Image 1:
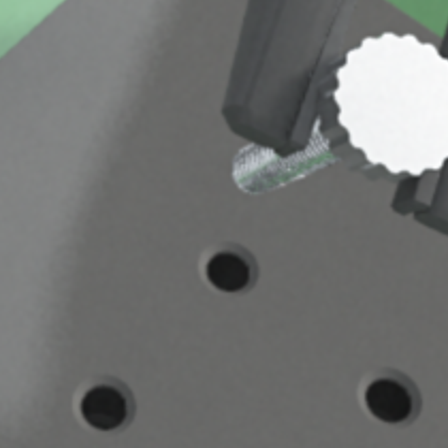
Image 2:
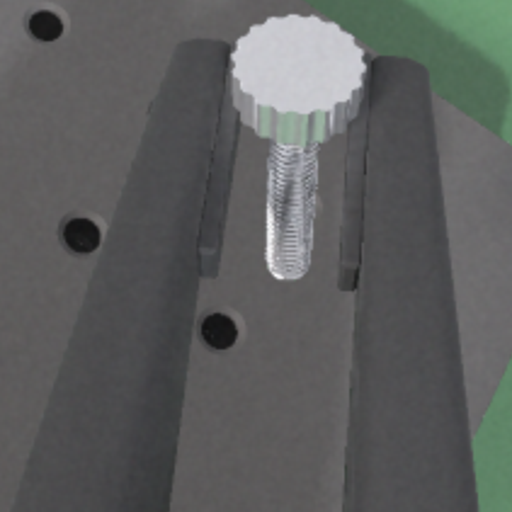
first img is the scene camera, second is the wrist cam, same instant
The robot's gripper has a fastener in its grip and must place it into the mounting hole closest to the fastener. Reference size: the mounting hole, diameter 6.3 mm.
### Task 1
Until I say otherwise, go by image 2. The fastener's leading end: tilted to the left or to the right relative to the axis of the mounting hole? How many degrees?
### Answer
17° right
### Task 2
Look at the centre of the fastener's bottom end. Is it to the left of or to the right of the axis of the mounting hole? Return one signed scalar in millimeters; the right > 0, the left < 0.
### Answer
+0.3
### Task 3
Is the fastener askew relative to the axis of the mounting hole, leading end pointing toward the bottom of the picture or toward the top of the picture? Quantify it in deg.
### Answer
15° down
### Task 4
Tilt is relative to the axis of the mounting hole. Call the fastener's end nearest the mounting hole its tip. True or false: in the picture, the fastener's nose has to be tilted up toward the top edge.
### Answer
True
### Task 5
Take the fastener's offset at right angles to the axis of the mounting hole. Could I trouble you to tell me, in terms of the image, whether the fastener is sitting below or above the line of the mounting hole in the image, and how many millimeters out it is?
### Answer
Above, 2.9 mm
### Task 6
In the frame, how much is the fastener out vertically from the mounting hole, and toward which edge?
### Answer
2.9 mm, toward the top edge
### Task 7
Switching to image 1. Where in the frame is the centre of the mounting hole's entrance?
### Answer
(228, 268)
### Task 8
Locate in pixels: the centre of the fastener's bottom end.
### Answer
(252, 170)
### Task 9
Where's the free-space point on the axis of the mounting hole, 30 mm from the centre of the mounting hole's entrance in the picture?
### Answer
(256, 161)
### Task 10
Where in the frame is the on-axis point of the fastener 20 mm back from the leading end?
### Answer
(317, 141)
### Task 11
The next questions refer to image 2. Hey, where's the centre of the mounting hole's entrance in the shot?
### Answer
(221, 329)
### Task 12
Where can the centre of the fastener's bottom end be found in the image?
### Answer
(288, 263)
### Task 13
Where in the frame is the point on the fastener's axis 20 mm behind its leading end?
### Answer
(292, 178)
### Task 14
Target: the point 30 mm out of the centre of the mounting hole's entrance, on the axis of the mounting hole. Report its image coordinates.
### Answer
(279, 287)
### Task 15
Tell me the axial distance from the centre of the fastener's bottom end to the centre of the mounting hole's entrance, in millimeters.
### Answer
32.5
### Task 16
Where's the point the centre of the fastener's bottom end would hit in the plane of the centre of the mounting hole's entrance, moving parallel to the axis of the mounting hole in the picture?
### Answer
(224, 313)
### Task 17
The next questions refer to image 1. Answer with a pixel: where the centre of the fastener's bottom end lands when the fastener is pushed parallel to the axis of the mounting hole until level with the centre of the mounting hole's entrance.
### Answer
(222, 286)
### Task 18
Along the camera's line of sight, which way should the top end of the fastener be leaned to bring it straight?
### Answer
Away from the camera
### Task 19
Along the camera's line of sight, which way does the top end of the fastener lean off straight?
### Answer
Toward the camera
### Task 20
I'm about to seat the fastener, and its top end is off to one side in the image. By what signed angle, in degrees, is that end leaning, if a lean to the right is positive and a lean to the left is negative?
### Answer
18°
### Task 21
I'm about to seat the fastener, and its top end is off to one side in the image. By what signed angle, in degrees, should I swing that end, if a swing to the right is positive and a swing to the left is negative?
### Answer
-18°
